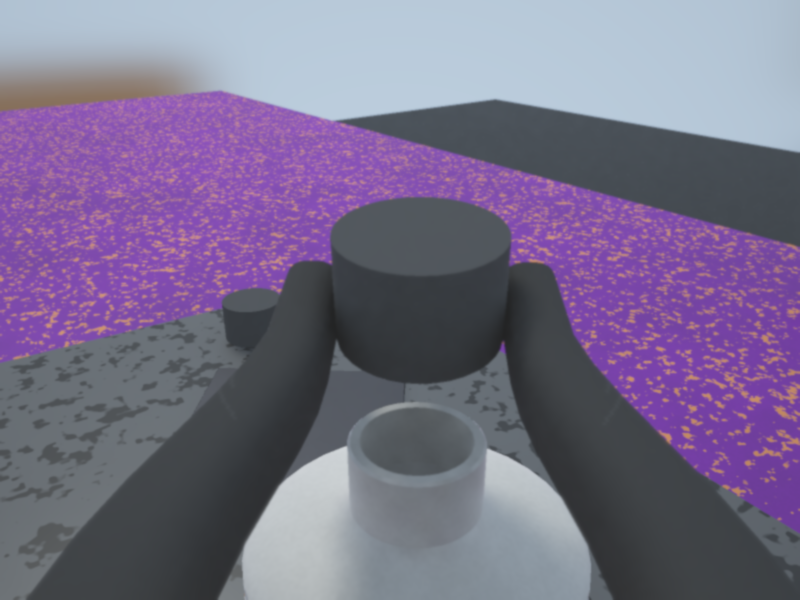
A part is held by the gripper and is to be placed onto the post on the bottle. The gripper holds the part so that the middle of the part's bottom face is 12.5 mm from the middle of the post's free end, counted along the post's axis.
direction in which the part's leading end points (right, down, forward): [0.01, 0.85, 0.52]
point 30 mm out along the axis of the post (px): [419, 236]
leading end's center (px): [419, 334]
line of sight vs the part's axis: 56 degrees
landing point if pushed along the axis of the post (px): [418, 408]
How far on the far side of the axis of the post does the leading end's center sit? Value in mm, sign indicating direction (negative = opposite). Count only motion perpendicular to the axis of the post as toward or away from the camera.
7.6
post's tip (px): [416, 439]
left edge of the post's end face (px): [347, 437]
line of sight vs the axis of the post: 54 degrees
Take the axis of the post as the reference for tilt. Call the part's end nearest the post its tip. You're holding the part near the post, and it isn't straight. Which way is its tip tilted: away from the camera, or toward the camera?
away
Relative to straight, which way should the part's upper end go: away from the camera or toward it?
Its upper end should go away from the camera.
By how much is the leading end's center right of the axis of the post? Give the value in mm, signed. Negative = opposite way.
0.2
